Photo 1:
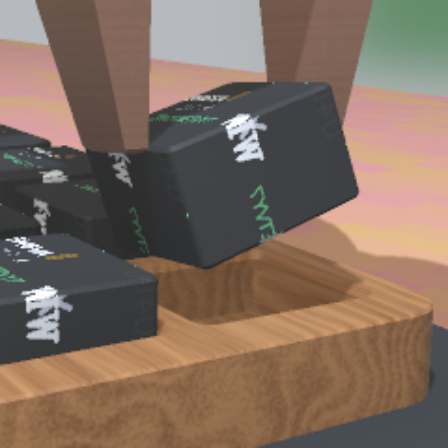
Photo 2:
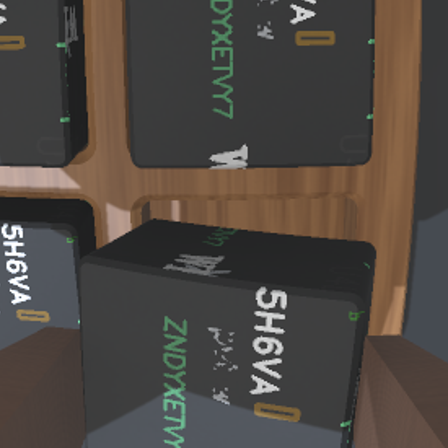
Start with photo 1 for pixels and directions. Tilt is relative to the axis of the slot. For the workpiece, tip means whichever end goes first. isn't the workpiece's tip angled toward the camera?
no
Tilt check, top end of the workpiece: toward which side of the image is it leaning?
Left
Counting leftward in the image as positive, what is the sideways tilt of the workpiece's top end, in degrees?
17.7°
